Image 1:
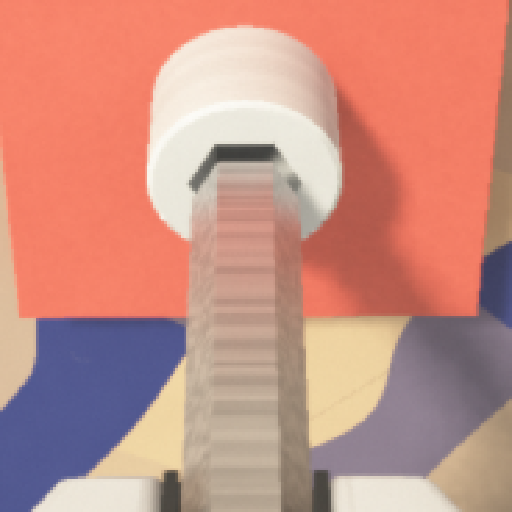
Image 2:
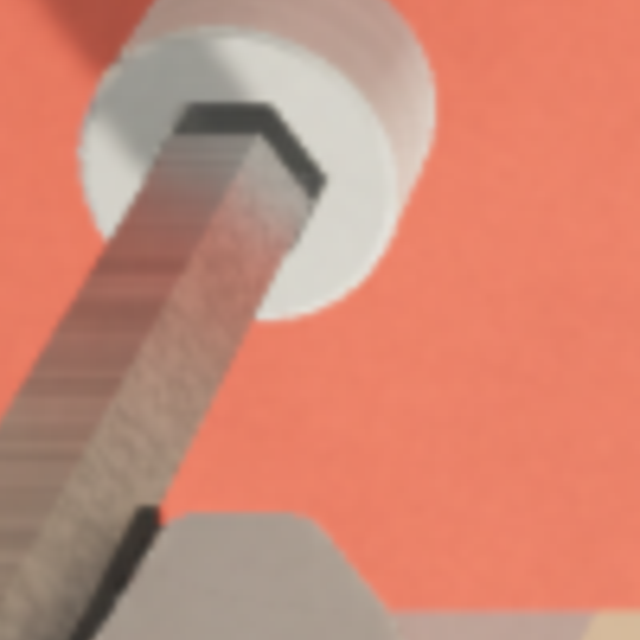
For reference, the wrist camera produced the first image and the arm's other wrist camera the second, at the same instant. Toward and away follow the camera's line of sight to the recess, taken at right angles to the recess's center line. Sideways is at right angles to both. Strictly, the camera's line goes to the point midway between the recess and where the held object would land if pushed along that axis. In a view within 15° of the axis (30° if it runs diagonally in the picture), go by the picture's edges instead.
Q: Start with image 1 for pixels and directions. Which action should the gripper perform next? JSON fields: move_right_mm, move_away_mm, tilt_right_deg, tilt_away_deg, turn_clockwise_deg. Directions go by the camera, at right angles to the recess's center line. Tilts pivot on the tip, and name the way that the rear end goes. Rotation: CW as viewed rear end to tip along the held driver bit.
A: {"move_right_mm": 0.0, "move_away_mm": 0.2, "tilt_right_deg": 0, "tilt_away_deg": 0, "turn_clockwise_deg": 0}
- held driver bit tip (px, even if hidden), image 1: [245, 195]
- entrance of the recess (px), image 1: [244, 183]
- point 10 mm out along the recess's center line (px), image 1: [245, 270]
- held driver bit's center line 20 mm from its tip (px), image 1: [245, 385]
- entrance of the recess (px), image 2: [236, 179]
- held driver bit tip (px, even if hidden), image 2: [228, 199]
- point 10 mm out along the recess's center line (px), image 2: [184, 271]
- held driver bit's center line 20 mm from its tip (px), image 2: [118, 398]
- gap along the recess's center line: 1.7 mm
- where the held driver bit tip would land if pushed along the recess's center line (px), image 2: [236, 184]
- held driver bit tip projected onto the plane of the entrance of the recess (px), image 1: [245, 181]
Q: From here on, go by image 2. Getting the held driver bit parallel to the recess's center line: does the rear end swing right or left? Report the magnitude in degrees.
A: 0°
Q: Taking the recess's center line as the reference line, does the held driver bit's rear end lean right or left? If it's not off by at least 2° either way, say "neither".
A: neither
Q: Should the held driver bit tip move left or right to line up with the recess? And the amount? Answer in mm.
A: 0.1 mm left
